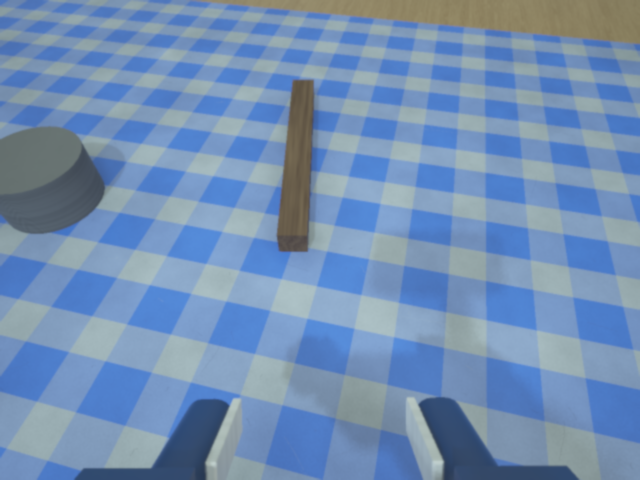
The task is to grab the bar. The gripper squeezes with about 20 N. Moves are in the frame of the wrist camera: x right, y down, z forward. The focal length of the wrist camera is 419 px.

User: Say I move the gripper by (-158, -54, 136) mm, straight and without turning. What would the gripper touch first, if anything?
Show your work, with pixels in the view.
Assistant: Path of the gripper's tip: (323, 414) to (66, 234)
Height above the table: 92 mm to 22 mm
Nothing is in the way.
Answer: Nothing
